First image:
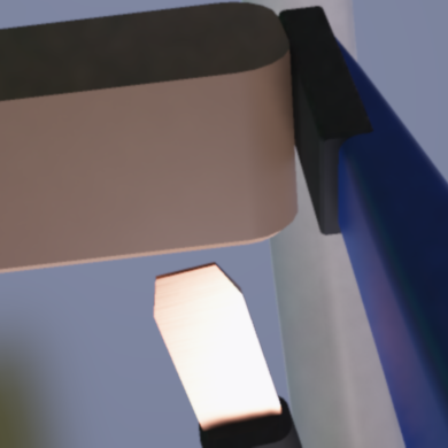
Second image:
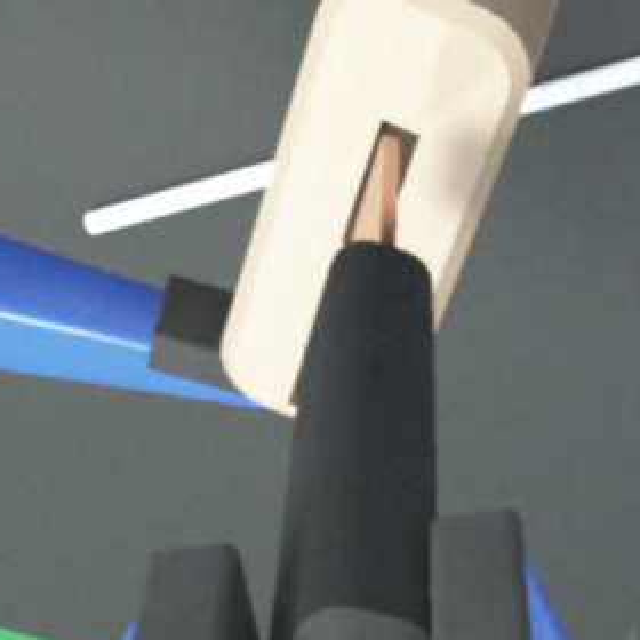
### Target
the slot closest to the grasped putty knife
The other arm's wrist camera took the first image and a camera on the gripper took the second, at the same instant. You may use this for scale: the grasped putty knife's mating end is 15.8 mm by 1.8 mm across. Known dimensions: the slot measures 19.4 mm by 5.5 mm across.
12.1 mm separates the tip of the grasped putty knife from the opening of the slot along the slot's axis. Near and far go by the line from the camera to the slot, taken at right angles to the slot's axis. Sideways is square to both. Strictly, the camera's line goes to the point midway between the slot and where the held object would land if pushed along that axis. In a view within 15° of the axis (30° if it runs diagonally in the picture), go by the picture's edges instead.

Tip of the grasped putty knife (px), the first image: (185, 270)
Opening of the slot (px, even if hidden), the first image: (125, 214)
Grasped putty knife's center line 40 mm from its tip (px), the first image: (239, 411)
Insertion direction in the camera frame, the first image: [-0.11, -0.89, -0.44]
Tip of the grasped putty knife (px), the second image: (374, 175)
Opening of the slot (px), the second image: (379, 190)
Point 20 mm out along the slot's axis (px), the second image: (346, 265)
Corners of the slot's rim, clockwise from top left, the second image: (381, 118), (420, 135), (377, 258), (340, 242)
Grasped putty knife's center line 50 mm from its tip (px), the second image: (365, 350)
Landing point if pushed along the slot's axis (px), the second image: (394, 131)
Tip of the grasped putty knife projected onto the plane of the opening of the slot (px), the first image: (178, 210)
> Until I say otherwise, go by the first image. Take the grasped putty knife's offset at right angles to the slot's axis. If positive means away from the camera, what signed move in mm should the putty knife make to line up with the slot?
+1.0 mm
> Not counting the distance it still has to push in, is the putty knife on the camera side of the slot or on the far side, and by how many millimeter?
On the camera side, 1.0 mm.
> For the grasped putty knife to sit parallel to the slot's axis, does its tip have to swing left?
No
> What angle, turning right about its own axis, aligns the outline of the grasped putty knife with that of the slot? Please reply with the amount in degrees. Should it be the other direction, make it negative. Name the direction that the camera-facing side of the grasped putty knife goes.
1
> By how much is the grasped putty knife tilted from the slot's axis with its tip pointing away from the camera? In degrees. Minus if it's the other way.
-8
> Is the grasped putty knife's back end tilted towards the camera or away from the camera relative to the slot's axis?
Away
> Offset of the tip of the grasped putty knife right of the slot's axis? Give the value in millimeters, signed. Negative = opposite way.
8.7
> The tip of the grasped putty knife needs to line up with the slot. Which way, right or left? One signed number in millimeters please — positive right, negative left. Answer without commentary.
-8.7
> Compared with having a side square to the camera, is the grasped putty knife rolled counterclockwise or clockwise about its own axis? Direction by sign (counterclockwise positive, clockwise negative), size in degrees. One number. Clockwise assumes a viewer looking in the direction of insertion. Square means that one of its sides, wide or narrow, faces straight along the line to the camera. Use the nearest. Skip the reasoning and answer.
11
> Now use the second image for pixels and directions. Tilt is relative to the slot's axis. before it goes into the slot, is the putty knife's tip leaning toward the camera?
no
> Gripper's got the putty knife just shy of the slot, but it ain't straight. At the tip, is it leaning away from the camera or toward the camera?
Away
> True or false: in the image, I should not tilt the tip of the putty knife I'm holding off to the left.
True
